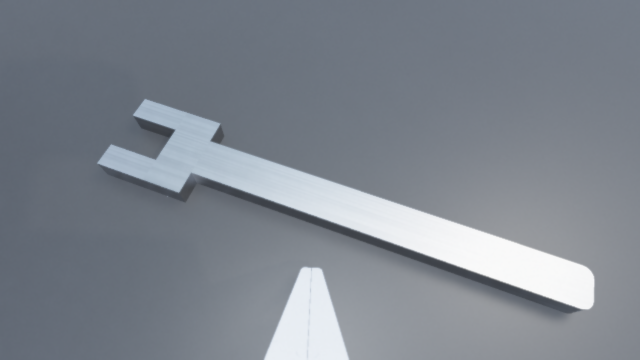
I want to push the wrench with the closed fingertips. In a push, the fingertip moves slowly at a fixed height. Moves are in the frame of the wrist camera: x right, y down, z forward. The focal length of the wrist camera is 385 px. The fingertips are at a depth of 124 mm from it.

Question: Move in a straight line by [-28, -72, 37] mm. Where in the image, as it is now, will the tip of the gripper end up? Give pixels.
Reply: [245, 79]

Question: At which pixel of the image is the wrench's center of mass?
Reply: [315, 200]

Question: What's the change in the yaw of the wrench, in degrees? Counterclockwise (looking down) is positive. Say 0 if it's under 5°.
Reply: -24

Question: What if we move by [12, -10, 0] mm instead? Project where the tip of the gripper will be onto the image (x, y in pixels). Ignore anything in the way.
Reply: [347, 241]
